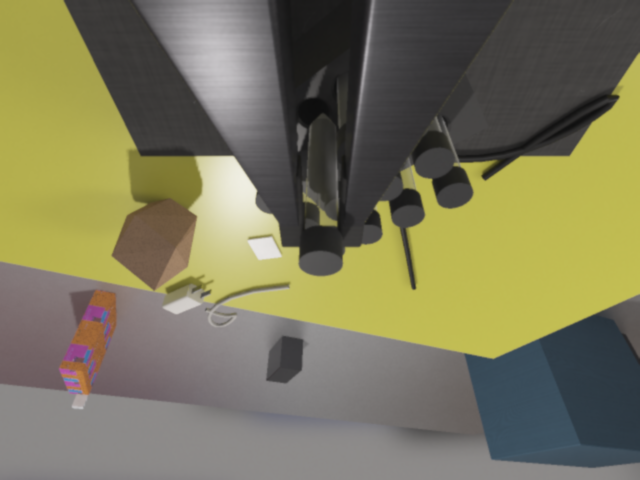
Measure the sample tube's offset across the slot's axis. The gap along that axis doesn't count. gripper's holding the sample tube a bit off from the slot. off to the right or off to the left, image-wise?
to the right
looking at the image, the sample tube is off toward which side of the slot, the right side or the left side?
the right side
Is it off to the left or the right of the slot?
right
